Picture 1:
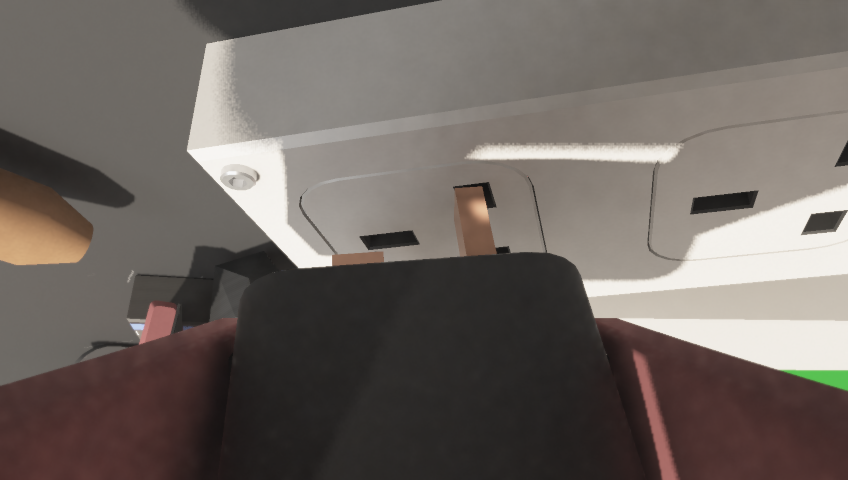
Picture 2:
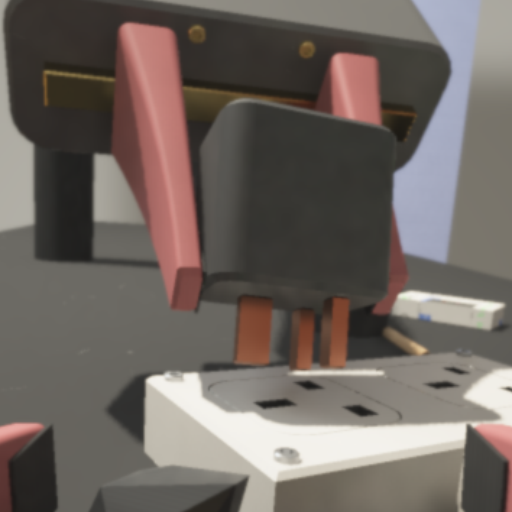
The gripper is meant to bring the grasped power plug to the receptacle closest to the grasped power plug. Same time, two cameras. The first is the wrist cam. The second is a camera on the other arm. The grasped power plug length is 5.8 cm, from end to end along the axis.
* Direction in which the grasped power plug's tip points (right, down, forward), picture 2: [-0.07, 0.99, -0.08]
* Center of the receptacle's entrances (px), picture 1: (431, 235)
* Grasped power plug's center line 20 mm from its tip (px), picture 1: (415, 360)
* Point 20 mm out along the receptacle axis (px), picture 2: (308, 320)
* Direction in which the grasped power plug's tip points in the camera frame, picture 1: [-0.09, -0.71, 0.70]
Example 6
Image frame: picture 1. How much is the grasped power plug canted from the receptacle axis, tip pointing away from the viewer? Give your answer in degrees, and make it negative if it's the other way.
+17
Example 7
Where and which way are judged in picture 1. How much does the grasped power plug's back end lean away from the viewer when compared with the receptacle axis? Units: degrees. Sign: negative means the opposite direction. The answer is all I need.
-17
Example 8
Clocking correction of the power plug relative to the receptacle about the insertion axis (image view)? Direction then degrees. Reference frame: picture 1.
CCW 14 deg
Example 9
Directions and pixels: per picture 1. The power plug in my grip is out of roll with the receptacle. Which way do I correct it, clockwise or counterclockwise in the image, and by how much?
Counterclockwise, by 14°.
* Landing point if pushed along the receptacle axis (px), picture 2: (277, 393)
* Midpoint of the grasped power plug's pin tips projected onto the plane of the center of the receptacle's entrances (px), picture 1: (406, 218)
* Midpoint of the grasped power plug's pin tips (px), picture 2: (279, 366)
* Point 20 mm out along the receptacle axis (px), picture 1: (432, 347)
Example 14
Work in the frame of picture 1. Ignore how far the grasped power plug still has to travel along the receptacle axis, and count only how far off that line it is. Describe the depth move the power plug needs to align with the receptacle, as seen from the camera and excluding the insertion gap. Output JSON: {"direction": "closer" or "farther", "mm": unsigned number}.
{"direction": "farther", "mm": 6}
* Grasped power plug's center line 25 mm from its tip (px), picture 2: (285, 268)
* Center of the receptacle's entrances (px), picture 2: (301, 400)
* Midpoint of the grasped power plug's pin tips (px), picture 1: (405, 256)
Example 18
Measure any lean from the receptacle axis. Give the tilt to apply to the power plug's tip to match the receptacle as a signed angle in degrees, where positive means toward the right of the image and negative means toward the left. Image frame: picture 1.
+5°
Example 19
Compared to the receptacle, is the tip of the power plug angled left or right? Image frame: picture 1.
Left.
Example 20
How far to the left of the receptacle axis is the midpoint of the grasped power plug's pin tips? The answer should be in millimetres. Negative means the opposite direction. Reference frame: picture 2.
+6
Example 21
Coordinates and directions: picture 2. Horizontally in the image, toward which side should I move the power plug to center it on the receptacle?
The right.
